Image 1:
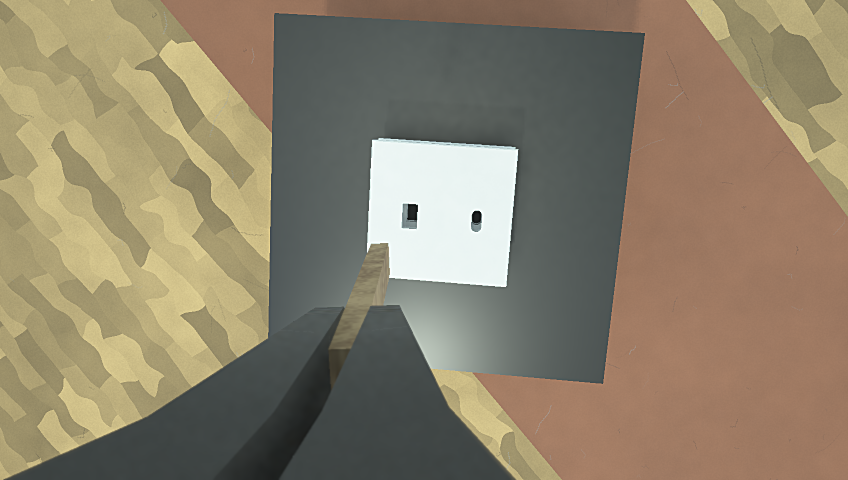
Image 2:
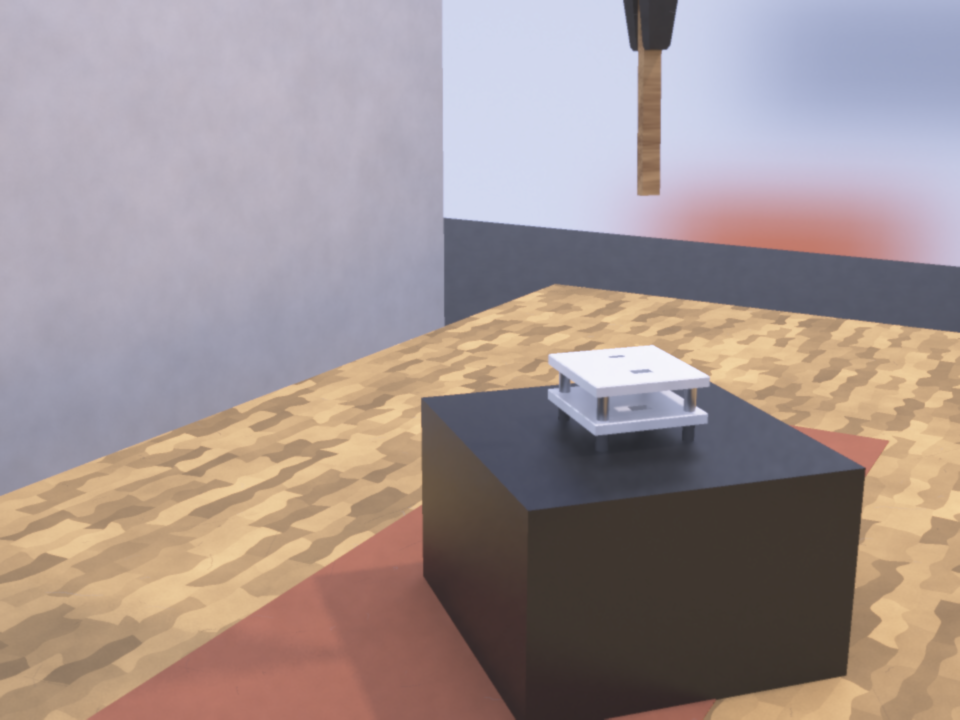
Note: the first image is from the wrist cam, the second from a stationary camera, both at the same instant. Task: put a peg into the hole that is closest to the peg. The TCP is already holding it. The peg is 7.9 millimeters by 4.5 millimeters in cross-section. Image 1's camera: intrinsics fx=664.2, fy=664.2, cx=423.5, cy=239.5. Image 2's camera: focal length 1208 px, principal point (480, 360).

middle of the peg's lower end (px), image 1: (380, 258)
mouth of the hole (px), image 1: (409, 216)
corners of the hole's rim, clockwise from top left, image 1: (402, 203), (418, 204), (416, 229), (401, 228)
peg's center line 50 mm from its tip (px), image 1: (362, 320)
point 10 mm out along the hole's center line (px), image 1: (406, 220)
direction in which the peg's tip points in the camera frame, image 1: [0.00, -0.19, 0.98]
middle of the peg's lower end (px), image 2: (648, 195)
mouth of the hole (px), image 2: (641, 371)
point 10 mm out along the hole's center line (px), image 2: (642, 347)
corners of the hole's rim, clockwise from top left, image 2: (628, 370), (648, 368), (654, 372), (633, 374)
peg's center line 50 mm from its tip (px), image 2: (649, 64)
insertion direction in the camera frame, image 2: [0.00, 0.96, 0.27]
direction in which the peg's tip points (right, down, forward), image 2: [0.02, 0.98, 0.19]
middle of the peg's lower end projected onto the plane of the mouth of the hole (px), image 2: (641, 371)
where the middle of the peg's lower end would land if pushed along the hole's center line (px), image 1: (409, 216)

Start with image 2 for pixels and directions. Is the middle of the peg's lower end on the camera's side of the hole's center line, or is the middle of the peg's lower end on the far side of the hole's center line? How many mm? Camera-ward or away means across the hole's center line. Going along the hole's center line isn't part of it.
camera's side, 0.1 mm

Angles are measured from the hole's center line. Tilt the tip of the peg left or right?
Left

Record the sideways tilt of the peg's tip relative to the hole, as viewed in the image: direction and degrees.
Right, 2°

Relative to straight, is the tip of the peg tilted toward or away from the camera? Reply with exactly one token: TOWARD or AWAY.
TOWARD

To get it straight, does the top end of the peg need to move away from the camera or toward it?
Toward

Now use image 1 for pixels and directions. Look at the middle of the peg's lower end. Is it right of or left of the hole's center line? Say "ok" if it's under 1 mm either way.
ok

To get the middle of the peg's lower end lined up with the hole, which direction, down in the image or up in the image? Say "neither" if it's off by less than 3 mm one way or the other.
neither
